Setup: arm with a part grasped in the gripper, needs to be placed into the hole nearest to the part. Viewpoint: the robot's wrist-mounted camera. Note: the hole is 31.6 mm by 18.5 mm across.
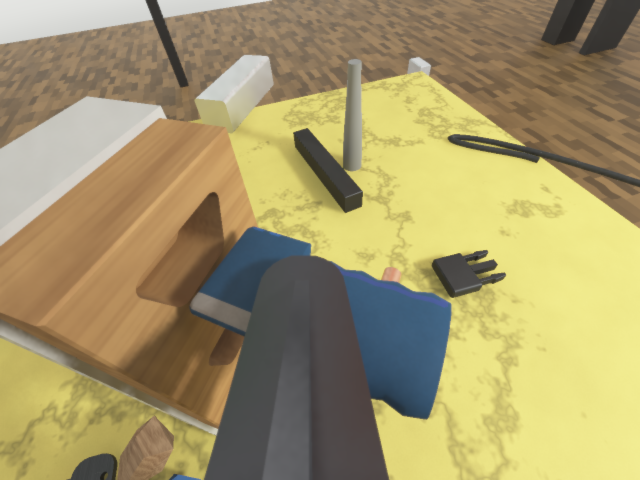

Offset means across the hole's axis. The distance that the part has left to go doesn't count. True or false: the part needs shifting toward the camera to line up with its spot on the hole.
True

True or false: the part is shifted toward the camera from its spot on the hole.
False

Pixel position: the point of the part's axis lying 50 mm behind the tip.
(409,344)

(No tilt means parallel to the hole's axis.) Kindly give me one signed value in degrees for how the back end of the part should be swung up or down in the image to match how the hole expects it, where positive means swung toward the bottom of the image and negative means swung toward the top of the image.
-4°

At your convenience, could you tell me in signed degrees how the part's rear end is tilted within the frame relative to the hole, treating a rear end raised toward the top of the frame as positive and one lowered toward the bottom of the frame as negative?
-4°

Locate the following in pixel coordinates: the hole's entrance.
(193,255)

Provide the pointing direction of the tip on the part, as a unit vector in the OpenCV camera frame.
[-0.92, -0.27, 0.29]

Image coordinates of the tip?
(229,277)

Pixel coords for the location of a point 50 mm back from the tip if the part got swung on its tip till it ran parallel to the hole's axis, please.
(413,329)

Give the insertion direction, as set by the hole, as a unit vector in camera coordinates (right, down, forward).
[-0.94, -0.21, 0.25]

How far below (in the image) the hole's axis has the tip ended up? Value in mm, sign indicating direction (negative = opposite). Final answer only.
3.1

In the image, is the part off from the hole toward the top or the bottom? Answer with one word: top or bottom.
bottom

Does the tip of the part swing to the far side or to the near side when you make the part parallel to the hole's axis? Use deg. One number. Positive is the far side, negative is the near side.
-2
